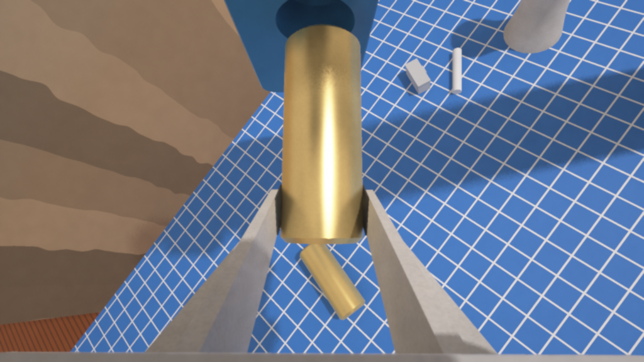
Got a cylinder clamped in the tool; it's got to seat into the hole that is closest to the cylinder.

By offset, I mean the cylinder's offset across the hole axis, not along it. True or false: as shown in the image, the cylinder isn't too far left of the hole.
True
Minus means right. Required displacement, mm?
3.2 mm
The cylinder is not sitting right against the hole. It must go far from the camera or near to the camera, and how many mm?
Far from the camera, by 1.4 mm.
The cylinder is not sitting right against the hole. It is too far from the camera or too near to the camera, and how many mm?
Too near to the camera, by 1.4 mm.
